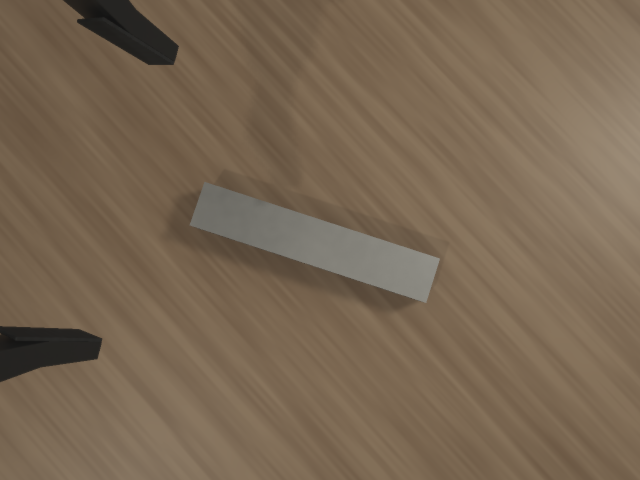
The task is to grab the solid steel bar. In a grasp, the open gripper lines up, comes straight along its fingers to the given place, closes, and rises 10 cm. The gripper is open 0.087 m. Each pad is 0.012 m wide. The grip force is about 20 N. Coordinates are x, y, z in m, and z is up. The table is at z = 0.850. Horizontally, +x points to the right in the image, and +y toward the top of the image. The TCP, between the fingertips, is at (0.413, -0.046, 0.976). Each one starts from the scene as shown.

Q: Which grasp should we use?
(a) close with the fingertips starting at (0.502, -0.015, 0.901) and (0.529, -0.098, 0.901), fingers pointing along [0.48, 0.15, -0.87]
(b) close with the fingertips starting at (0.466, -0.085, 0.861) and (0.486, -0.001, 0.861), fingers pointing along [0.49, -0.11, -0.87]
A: (b)

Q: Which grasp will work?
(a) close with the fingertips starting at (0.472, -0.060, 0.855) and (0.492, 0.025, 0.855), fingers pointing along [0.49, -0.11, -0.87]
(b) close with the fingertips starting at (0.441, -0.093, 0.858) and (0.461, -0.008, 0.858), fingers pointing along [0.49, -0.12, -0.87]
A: (b)

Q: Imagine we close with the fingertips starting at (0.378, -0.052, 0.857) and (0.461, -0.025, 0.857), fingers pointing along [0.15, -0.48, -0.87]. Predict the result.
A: It slips out as the fingers close.

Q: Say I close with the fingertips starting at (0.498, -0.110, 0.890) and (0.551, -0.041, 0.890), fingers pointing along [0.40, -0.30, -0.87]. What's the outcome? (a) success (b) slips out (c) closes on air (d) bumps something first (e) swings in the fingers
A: c

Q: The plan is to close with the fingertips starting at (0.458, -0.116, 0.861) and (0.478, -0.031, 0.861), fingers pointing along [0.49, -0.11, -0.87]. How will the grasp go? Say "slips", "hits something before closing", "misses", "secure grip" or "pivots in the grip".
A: secure grip

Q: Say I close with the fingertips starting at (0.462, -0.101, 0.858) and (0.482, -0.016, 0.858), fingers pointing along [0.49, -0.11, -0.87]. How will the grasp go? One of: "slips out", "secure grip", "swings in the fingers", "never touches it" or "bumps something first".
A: secure grip

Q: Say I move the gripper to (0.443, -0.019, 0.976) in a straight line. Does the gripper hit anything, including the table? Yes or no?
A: No

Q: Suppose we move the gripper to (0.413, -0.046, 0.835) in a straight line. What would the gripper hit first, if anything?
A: The table

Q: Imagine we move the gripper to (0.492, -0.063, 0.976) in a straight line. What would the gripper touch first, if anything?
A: Nothing
